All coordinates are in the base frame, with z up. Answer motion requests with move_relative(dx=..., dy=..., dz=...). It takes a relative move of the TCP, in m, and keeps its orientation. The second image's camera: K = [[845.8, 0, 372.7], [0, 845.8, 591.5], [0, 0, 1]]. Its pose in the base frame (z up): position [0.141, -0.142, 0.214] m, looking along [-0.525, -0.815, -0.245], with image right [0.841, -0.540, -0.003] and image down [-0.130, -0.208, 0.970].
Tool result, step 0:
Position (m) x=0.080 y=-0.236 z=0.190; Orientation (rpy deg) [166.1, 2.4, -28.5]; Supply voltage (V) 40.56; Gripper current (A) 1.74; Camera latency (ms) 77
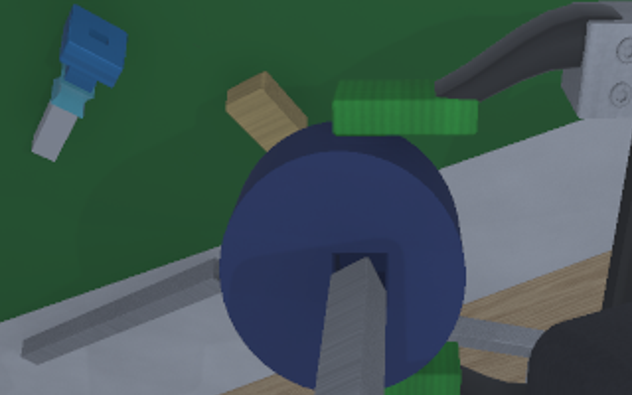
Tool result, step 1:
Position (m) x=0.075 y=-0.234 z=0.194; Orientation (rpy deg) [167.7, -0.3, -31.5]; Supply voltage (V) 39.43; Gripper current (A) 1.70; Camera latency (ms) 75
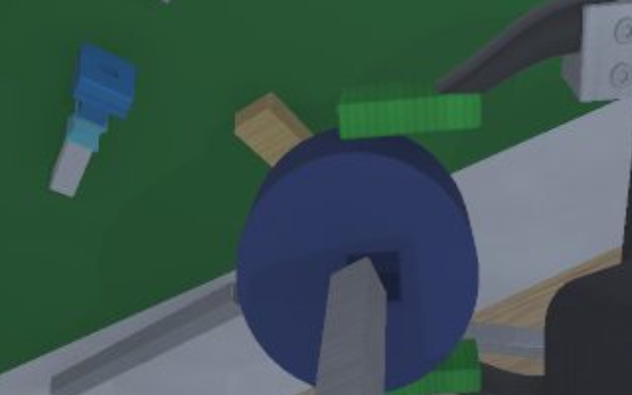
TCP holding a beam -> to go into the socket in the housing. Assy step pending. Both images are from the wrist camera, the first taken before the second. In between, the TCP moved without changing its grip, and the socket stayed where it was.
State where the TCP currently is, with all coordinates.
x=0.075 y=-0.234 z=0.194
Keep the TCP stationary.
move_relative(dx=0.000, dy=0.000, dz=0.000)
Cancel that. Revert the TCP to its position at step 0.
move_relative(dx=0.005, dy=-0.002, dz=-0.004)
